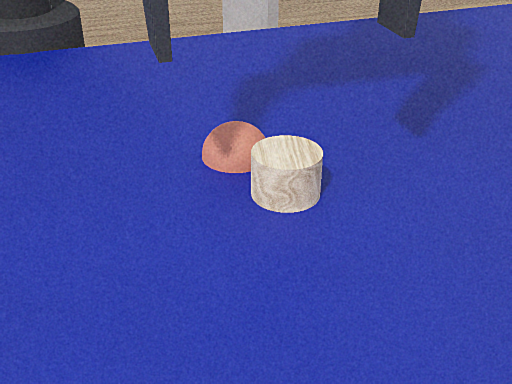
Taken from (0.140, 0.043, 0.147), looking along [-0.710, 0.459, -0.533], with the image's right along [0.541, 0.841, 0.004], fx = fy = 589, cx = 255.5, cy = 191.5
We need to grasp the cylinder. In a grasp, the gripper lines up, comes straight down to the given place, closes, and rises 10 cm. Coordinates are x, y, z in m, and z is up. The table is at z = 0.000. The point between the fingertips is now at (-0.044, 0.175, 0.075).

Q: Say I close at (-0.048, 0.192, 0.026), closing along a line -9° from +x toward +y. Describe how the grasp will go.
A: The fingers miss it, and close on air.
